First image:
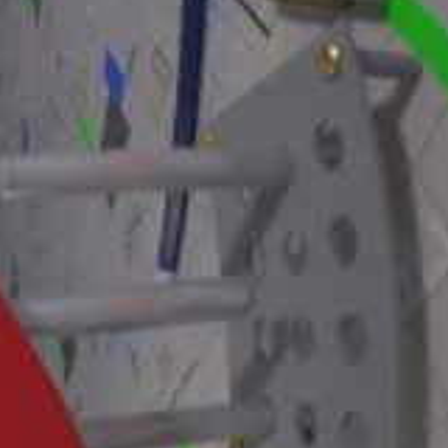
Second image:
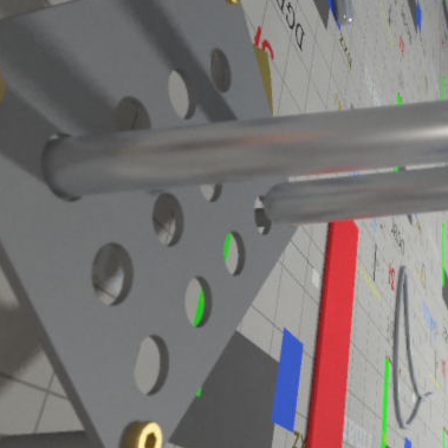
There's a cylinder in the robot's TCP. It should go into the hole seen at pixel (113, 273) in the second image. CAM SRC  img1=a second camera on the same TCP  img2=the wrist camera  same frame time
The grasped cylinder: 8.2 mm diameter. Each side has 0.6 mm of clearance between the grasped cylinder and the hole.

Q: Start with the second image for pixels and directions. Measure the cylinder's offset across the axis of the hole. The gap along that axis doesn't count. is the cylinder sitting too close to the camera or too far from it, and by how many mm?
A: too far from the camera, 25.1 mm
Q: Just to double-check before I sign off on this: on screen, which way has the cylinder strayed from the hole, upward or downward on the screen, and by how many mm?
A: Upward, 8.9 mm
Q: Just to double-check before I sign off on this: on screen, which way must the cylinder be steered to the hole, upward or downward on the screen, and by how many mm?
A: Downward, 8.9 mm
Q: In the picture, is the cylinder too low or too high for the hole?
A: It's too high in the picture.
